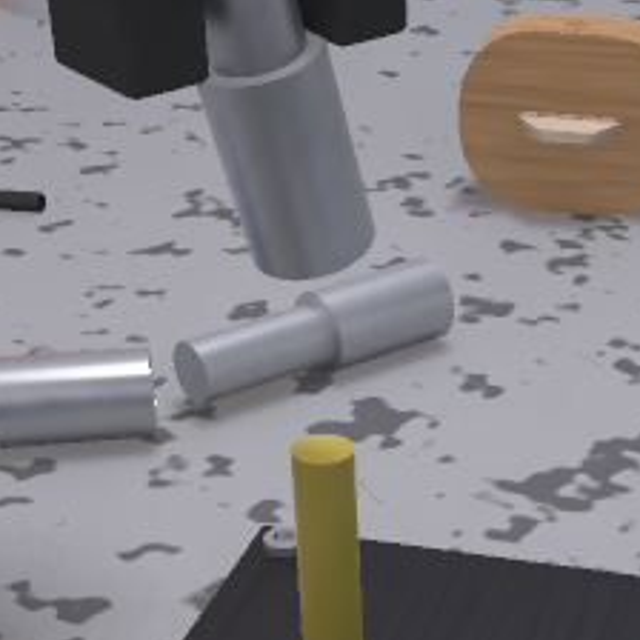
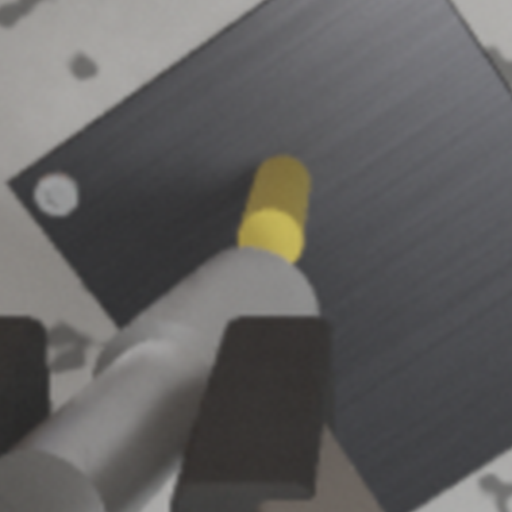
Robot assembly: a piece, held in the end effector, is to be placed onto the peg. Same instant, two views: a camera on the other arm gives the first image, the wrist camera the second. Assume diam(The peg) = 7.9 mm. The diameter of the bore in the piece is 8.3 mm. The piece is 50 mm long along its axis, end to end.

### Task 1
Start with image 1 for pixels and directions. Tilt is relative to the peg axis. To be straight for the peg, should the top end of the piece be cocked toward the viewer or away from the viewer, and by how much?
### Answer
Away from the viewer, 10°
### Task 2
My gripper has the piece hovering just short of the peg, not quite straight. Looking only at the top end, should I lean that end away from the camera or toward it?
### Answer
Away from the camera.
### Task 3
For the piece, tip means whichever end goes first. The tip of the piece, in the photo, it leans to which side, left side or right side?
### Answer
right
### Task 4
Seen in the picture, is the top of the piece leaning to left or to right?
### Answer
left
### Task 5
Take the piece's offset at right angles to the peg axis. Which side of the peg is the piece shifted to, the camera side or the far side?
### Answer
The camera side, 0.8 mm.
